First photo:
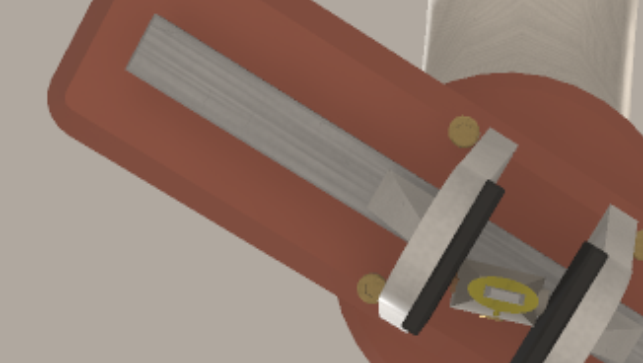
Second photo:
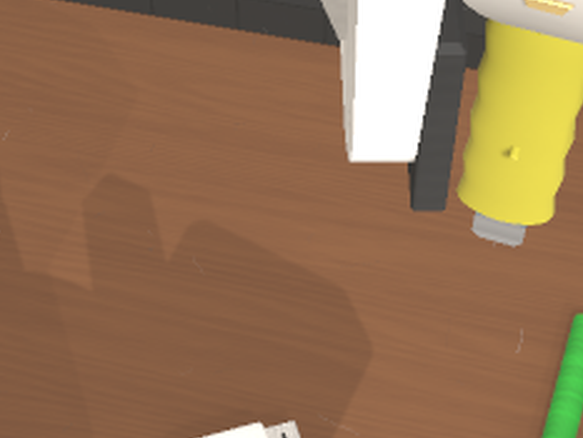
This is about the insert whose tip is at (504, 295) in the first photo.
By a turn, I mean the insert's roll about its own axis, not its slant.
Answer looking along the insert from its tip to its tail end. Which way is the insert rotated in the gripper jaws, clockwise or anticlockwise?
Anticlockwise

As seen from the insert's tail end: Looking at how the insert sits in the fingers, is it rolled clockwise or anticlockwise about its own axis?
Clockwise

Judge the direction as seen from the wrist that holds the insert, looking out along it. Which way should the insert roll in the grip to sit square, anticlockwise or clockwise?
Anticlockwise

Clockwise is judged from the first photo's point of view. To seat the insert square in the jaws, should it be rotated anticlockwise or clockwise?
Clockwise
